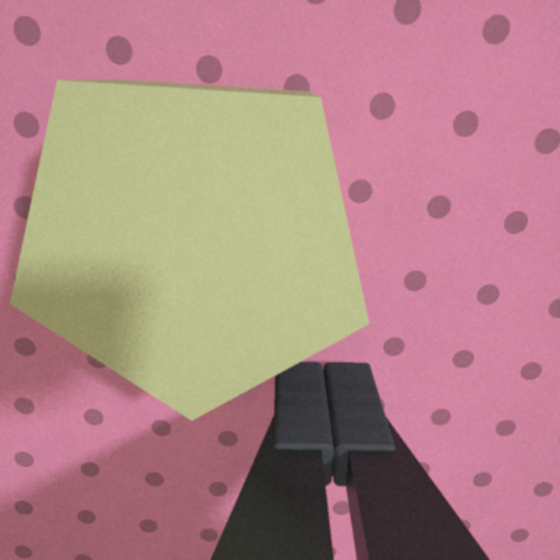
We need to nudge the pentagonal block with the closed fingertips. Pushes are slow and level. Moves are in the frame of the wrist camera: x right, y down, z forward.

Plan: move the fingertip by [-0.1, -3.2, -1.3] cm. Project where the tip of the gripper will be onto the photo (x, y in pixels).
[321, 229]

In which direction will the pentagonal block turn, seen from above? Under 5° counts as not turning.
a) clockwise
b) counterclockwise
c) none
b
